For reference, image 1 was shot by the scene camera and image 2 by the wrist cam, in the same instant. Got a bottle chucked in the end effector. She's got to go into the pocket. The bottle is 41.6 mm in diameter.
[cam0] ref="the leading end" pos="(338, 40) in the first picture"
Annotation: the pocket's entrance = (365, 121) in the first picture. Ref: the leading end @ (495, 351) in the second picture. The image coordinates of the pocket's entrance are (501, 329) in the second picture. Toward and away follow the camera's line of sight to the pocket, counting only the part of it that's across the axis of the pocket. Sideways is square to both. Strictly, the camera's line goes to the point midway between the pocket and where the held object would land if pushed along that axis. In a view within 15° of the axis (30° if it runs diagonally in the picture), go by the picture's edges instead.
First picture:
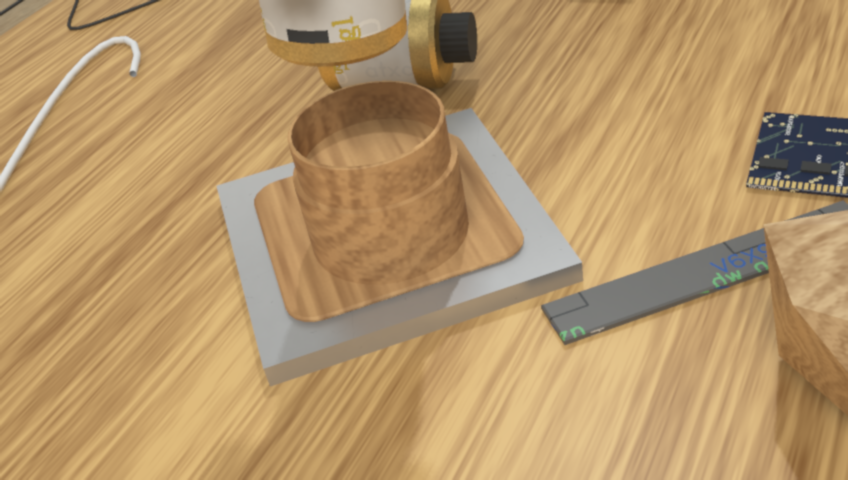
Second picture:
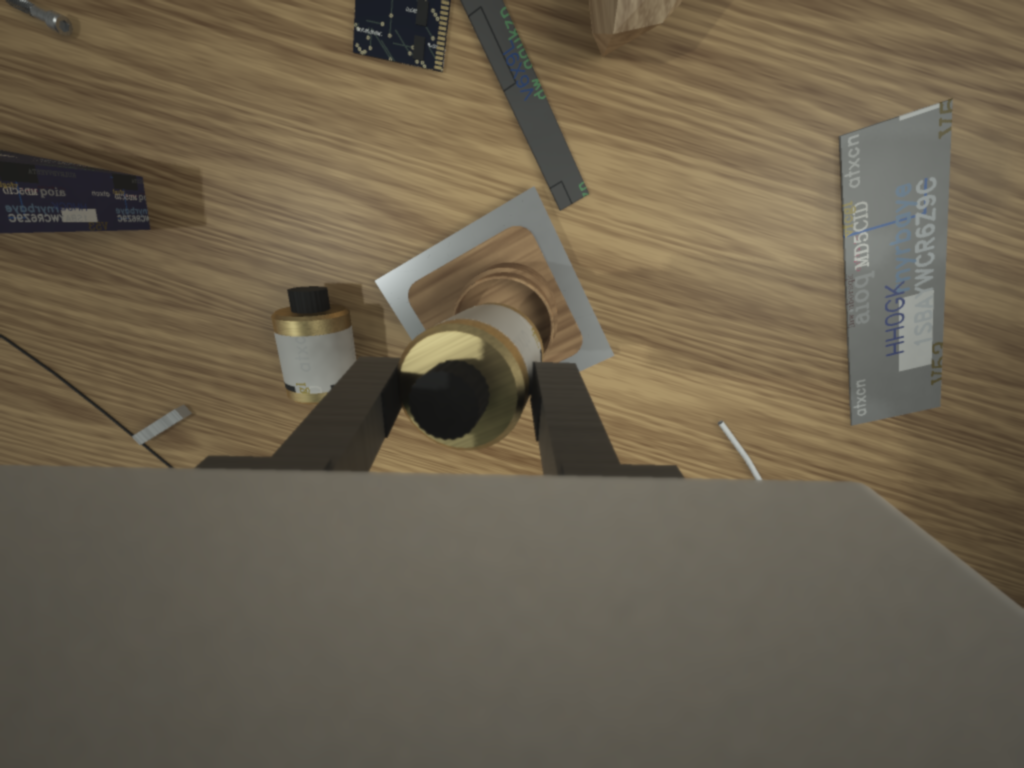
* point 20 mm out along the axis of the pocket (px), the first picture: (352, 66)
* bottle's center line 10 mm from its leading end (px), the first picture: (333, 8)
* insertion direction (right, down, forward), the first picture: [0.15, 0.76, 0.63]
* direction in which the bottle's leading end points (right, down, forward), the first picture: [0.08, 0.83, 0.55]
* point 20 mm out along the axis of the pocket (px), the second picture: (497, 340)
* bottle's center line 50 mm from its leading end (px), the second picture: (458, 390)
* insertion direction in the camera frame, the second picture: [0.08, -0.37, 0.93]
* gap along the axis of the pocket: 28.8 mm
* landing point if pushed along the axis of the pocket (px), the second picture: (502, 334)
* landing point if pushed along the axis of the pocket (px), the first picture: (357, 122)

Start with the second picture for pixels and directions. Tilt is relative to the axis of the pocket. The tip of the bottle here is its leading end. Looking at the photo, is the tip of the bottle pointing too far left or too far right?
It's pointing too far right.

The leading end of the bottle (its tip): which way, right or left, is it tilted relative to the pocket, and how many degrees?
Right, 7°

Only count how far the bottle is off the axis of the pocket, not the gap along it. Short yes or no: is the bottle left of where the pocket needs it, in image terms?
No

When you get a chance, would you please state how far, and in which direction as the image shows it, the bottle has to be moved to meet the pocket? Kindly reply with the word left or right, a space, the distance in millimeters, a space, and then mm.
left 1.0 mm

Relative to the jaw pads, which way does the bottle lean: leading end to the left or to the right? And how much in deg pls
right, 12°

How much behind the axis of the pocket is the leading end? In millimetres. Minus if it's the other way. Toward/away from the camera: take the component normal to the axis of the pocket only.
2.4
